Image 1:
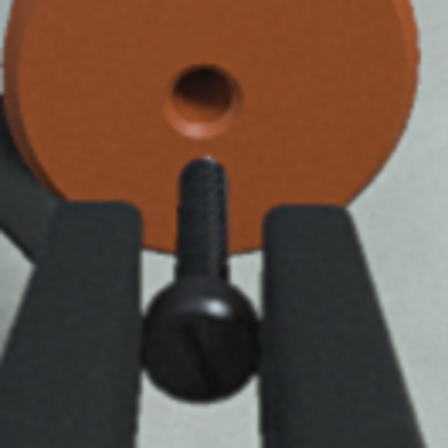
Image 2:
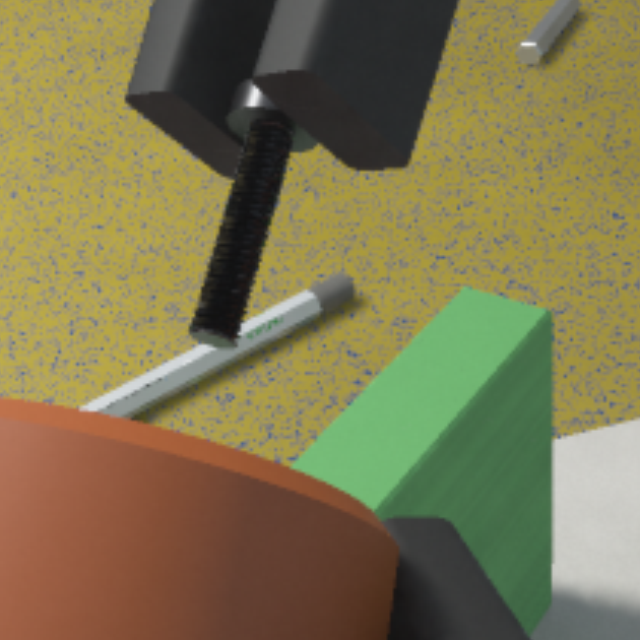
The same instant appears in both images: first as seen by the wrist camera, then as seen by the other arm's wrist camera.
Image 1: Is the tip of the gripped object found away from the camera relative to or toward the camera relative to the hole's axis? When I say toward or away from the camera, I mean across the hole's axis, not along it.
Away

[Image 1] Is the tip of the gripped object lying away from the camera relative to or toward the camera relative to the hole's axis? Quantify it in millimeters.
1.1 mm away

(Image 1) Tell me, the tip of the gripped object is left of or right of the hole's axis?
Left

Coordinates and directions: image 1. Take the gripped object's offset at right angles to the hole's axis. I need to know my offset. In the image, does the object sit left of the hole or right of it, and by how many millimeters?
Left of it, 0.8 mm

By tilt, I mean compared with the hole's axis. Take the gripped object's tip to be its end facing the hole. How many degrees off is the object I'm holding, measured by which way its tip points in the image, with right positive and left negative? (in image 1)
4.5°
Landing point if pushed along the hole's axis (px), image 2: (181, 485)
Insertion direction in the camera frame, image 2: [-0.24, 0.90, -0.37]
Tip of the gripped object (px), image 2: (212, 340)
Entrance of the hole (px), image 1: (202, 100)
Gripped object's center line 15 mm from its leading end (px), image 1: (201, 296)
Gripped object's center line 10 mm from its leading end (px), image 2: (246, 221)
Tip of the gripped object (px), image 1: (203, 178)
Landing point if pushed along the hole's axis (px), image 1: (195, 113)
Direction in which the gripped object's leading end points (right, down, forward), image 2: [-0.30, 0.90, -0.32]
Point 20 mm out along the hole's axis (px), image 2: (219, 227)
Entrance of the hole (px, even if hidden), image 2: (164, 479)
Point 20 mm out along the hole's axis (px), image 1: (221, 227)

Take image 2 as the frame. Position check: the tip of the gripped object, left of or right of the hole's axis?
Right

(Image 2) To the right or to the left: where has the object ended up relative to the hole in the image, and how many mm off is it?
To the right, 1.3 mm
